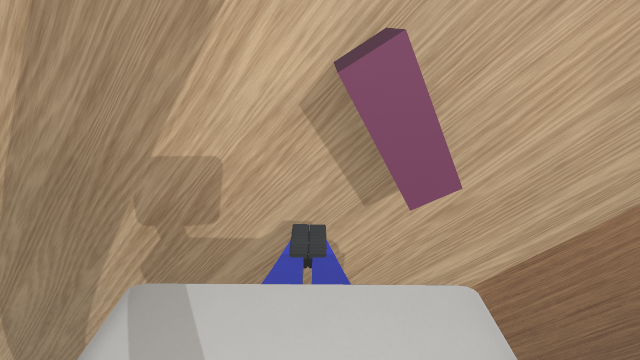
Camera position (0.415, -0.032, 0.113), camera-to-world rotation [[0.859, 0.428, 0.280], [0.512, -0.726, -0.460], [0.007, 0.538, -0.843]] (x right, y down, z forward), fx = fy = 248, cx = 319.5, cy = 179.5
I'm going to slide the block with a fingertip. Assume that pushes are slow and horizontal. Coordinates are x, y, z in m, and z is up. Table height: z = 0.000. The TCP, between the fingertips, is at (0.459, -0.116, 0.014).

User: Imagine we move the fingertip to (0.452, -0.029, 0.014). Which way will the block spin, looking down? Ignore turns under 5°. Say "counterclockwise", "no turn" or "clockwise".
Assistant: clockwise

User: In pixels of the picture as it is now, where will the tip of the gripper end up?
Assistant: (407, 74)

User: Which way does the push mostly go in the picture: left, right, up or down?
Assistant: up

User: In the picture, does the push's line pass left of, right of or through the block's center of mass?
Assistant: Left of it
